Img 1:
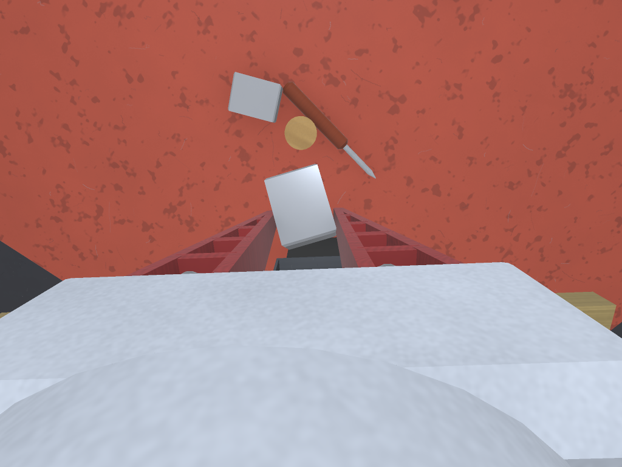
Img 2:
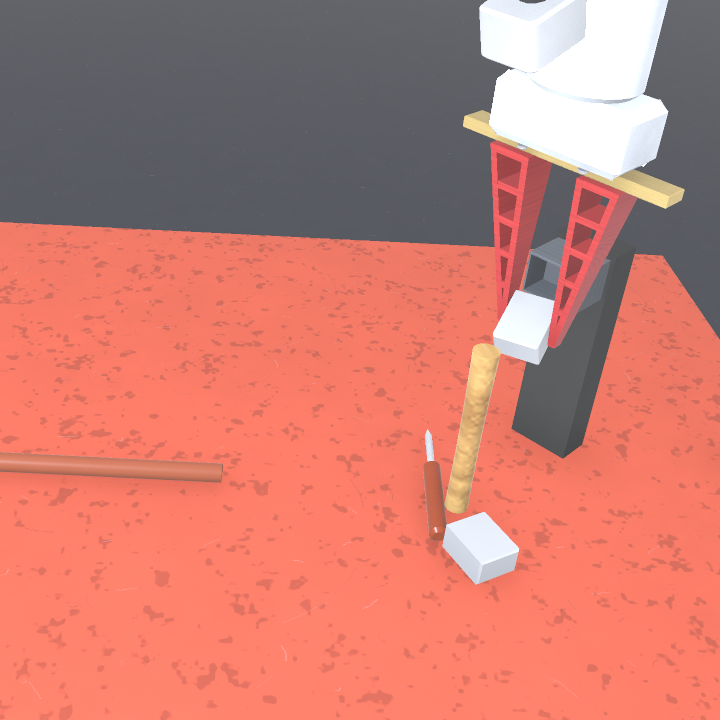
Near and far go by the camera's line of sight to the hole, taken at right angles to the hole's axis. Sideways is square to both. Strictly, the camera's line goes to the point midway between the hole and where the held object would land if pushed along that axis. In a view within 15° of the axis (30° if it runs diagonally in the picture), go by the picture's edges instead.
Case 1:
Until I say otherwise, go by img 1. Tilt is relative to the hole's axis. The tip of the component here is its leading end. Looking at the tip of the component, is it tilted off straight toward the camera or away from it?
Toward
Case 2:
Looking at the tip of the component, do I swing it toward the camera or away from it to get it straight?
Away
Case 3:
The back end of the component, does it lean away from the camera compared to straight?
Yes
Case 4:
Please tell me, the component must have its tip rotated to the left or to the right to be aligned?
To the left.
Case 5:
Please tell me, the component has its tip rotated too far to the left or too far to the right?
Too far to the right.
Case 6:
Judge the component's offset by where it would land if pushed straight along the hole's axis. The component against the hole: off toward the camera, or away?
away
